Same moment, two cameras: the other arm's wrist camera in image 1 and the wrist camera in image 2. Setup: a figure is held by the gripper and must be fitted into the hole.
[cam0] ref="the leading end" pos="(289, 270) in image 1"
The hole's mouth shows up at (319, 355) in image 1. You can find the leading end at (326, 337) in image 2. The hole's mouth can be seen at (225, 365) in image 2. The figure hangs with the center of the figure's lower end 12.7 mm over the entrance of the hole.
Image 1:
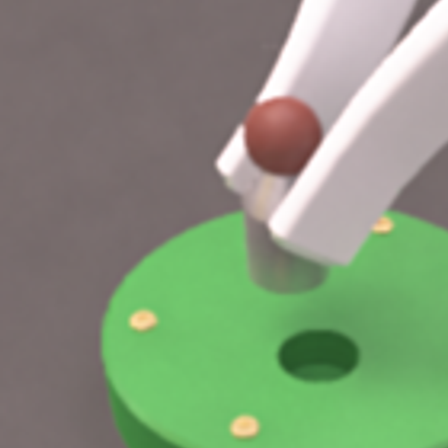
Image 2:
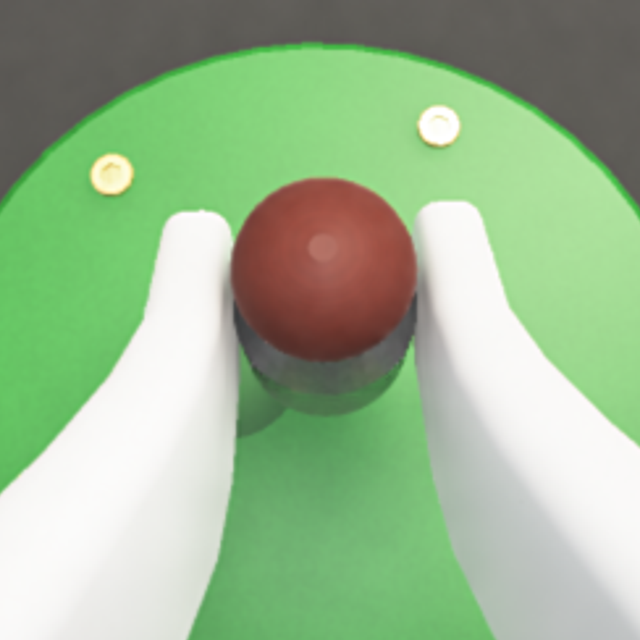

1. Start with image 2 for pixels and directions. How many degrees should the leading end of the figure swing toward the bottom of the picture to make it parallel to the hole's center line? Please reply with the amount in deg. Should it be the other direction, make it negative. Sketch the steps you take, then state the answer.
Leading end at (326, 337)
30 mm back along its center line: (323, 263)
If it were straight, that would be at (326, 270)
The difference has a component of 6.6 px toward the top of the picture
At about 13.71 px/mm, that's 6.6 / 13.71 = 0.5 mm
Its rear end leans asin(0.5 / 30) = 1° that way, so its leading end points toward the bottom of the picture
=> -1
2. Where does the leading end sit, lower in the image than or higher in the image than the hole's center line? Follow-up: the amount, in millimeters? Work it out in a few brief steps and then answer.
Leading end at (326, 337), hole at (225, 365)
Gap along the axis ≈ 12.7 mm
Pushed straight in, it lands at (326, 356)
Its miss has a component of 8.8 px toward the top of the picture
Scale that way ≈ 9.65 px/mm
Offset = 8.8 / 9.65 = 0.9 mm
=> 0.9 mm higher
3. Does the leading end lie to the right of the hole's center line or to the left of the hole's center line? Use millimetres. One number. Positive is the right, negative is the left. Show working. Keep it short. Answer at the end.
Leading end at (326, 337), hole at (225, 365)
Gap along the axis ≈ 12.7 mm
Pushed straight in, it lands at (326, 356)
Its miss has a component of 100.8 px to the right
Scale that way ≈ 9.92 px/mm
Offset = 100.8 / 9.92 = 10.2 mm
=> 10.2
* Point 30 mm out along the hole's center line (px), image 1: (317, 219)
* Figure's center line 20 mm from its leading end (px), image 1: (285, 177)
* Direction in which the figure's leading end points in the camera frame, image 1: [-0.05, 0.73, 0.68]
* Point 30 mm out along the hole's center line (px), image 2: (198, 313)
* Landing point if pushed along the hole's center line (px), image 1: (290, 325)
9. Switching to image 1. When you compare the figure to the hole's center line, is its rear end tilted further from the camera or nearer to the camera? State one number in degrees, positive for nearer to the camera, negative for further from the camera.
1
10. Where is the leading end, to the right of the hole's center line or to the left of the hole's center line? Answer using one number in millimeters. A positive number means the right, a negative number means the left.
-5.1
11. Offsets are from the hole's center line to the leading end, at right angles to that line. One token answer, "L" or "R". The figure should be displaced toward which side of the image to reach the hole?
R
